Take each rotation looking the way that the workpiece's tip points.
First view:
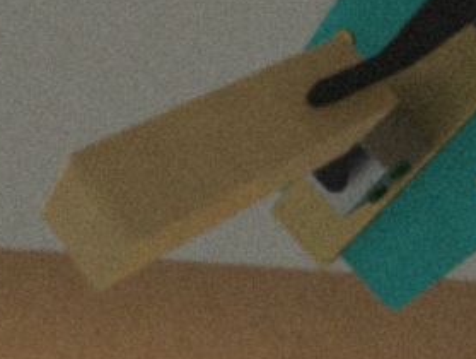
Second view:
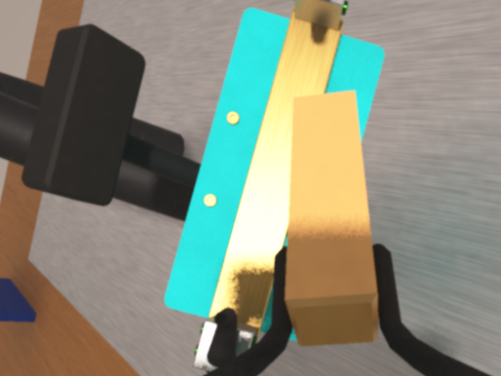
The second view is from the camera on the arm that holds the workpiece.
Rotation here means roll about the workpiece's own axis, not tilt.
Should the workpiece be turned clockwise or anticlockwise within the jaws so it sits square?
clockwise
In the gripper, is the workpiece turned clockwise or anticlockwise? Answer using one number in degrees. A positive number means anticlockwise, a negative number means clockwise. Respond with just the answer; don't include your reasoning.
5.8
